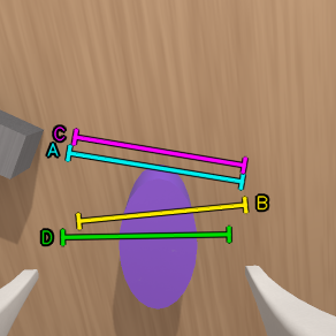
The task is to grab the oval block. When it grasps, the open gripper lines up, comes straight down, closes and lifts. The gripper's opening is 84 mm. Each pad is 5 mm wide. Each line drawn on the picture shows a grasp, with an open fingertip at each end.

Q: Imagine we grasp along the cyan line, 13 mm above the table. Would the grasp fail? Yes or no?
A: Yes
